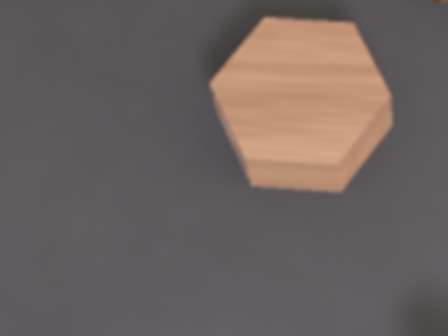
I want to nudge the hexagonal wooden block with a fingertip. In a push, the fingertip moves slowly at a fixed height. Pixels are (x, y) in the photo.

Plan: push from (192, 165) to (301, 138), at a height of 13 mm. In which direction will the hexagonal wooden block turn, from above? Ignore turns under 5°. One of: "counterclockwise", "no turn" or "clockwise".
counterclockwise
